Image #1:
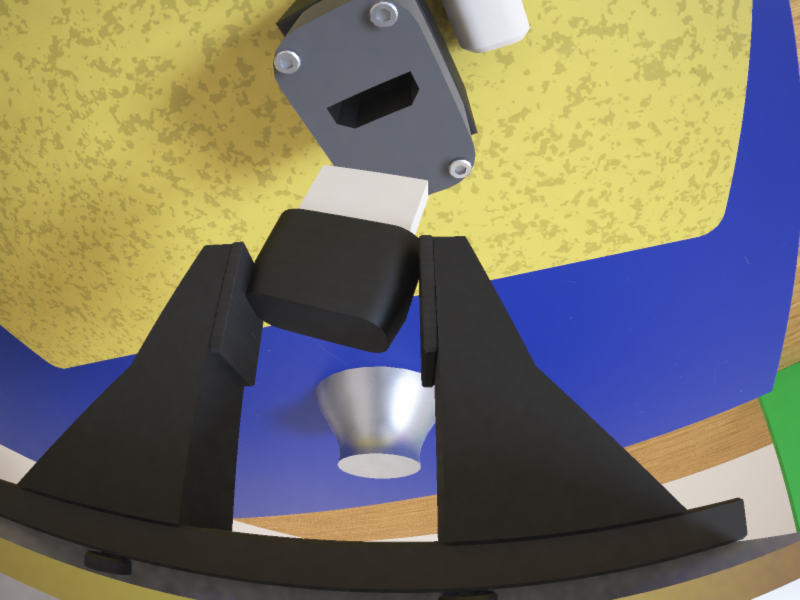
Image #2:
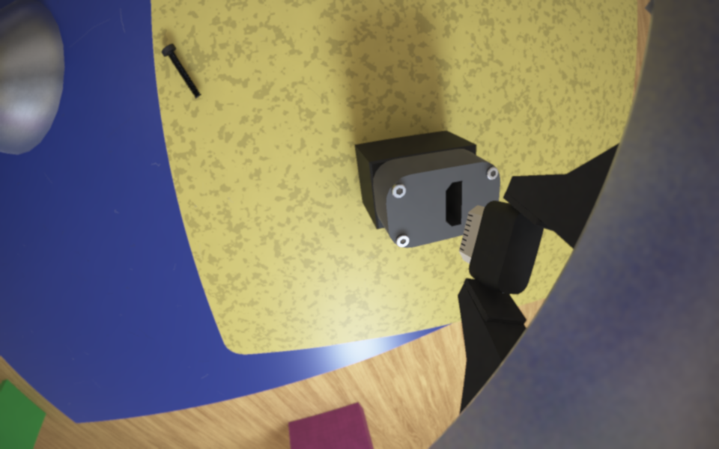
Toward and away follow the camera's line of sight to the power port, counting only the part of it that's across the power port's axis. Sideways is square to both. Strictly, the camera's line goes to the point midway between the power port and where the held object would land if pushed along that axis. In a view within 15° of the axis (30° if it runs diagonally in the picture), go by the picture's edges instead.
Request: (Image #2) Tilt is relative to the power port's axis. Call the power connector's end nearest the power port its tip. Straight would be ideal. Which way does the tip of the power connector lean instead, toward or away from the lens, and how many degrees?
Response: Away from the lens, 14°
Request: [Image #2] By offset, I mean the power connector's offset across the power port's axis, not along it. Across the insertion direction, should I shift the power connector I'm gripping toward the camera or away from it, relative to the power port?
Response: I should shift it away from the camera.
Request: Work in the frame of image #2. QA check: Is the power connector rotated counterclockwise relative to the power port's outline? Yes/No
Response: No
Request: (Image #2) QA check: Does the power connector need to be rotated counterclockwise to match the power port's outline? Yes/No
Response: Yes
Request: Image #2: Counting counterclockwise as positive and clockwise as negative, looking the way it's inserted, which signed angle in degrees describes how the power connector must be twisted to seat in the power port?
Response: 23°
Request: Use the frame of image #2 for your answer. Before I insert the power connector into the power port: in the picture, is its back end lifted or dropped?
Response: Lifted
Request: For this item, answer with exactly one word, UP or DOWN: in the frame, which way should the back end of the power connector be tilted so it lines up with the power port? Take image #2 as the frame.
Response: DOWN
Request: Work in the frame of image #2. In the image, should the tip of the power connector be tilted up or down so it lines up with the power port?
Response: up
